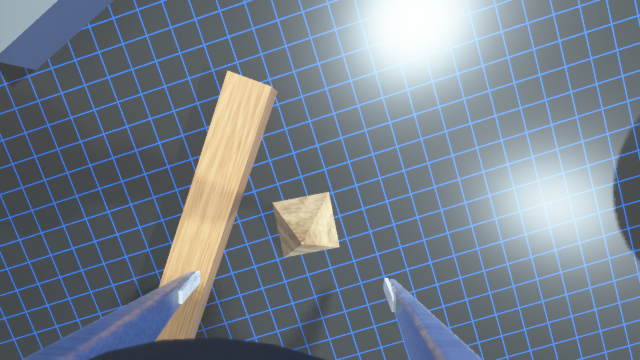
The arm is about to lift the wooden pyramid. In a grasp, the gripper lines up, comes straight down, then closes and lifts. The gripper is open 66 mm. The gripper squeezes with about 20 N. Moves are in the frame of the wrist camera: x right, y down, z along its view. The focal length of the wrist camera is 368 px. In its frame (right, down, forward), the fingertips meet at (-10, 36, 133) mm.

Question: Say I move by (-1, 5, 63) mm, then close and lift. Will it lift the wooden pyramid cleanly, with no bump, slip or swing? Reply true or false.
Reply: false
